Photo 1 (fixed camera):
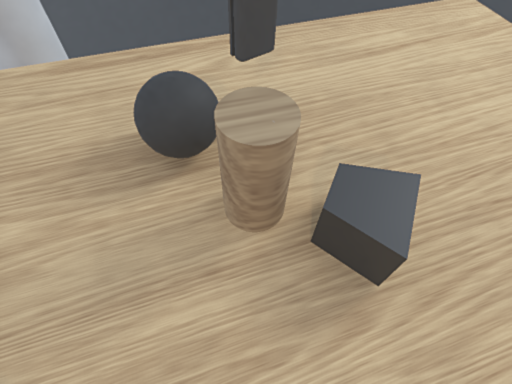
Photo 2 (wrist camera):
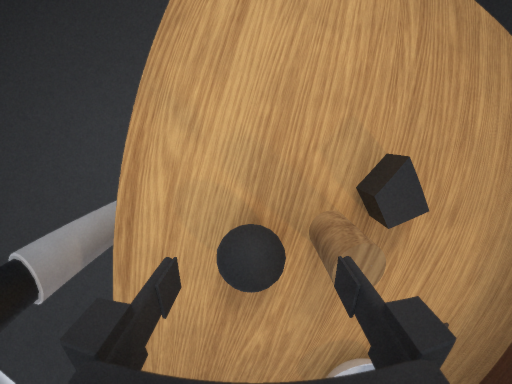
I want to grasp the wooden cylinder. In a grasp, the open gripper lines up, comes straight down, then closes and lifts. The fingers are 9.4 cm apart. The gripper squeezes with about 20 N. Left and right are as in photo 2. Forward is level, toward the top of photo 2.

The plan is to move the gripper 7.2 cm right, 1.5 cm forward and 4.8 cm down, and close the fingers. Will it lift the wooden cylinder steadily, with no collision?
No
